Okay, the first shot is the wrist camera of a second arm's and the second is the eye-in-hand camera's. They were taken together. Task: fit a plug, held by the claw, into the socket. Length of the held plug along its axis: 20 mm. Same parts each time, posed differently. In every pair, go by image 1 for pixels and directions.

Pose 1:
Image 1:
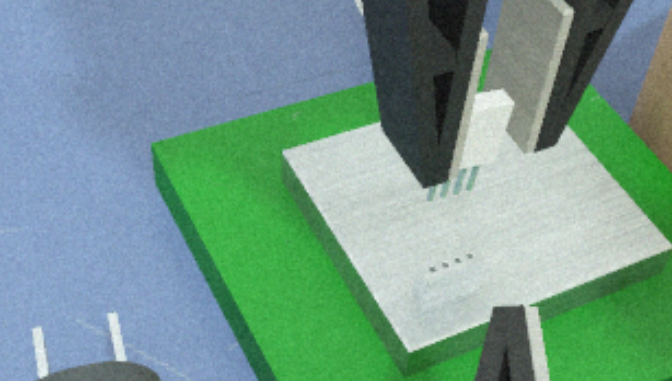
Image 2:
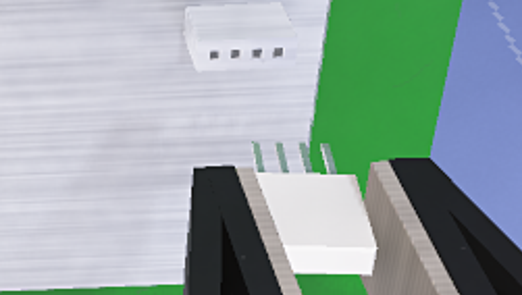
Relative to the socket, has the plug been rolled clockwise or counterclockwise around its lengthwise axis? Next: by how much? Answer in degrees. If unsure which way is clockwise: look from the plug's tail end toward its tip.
0°
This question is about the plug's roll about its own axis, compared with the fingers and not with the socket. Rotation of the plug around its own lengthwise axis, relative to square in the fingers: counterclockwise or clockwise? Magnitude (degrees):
0°
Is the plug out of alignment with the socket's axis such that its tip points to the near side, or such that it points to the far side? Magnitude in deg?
near side, 4°
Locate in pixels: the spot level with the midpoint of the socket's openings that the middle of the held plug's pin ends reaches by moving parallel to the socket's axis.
(437, 255)

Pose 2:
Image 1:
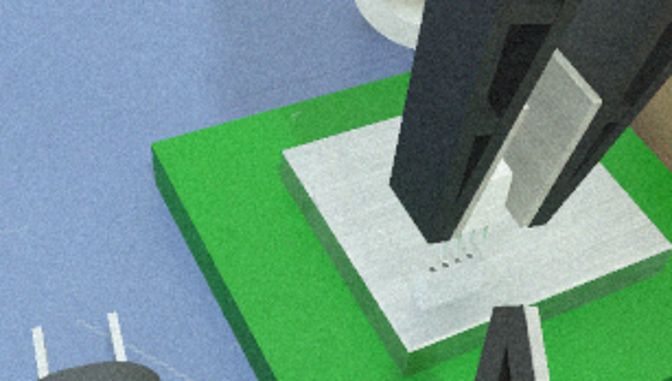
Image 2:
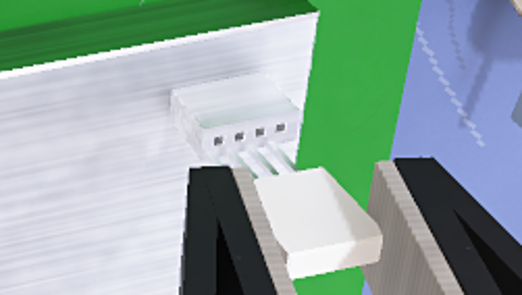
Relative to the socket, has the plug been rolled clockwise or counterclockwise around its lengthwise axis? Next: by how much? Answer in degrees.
clockwise, 3°
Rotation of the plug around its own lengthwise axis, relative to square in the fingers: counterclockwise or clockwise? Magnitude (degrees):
clockwise, 3°
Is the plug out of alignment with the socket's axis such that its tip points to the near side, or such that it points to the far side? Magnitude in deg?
far side, 1°
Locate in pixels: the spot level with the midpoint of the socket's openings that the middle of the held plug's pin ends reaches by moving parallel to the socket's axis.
(460, 256)
